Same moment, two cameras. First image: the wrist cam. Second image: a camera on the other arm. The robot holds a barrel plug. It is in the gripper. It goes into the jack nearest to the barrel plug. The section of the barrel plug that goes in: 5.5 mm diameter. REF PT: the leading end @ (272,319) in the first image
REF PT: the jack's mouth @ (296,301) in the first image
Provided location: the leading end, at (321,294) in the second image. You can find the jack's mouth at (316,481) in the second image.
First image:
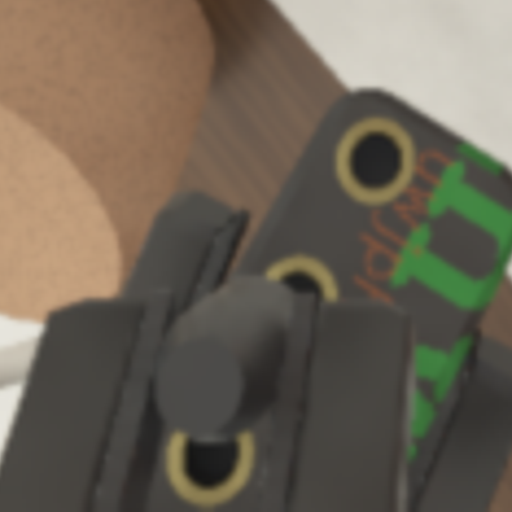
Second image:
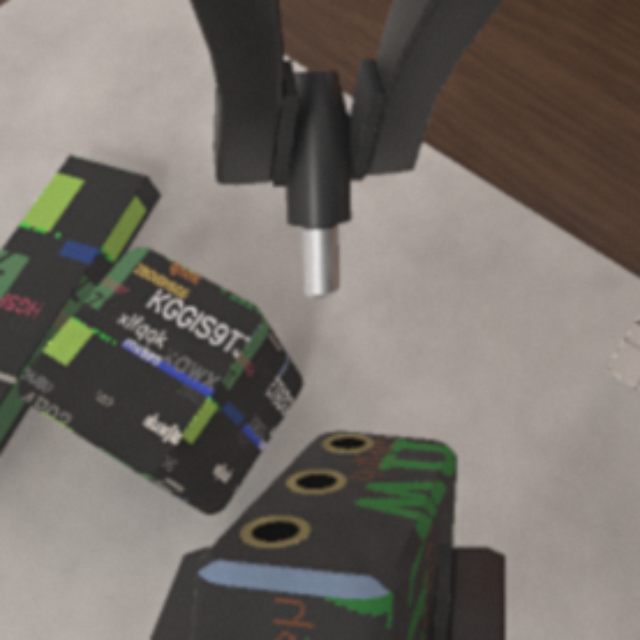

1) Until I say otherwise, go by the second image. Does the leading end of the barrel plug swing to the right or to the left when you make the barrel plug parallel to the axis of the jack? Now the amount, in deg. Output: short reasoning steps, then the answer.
Leading end at (321,294)
30 mm back along its center line: (316,91)
If it were straight, that would be at (334,92)
The difference has a component of 17.7 px to the left
At about 6.89 px/mm, that's 17.7 / 6.89 = 2.6 mm
Its rear end leans asin(2.6 / 30) = 5° that way, so its leading end points to the right
=> 5° left
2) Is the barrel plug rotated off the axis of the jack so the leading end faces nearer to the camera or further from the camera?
further
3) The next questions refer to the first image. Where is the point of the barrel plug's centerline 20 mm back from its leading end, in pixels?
(232,356)
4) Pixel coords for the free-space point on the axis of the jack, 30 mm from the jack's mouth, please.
(284,319)
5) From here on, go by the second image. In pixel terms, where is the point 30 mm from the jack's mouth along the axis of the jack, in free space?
(330,273)
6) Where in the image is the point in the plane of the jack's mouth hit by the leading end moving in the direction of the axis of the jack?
(308,483)
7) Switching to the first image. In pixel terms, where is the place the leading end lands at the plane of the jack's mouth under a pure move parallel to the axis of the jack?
(285,303)
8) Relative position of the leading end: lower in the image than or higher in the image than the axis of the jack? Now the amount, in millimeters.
0.2 mm lower
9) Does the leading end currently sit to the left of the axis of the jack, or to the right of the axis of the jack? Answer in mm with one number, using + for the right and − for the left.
-1.2
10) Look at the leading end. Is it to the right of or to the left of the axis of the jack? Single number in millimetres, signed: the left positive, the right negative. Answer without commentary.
1.2
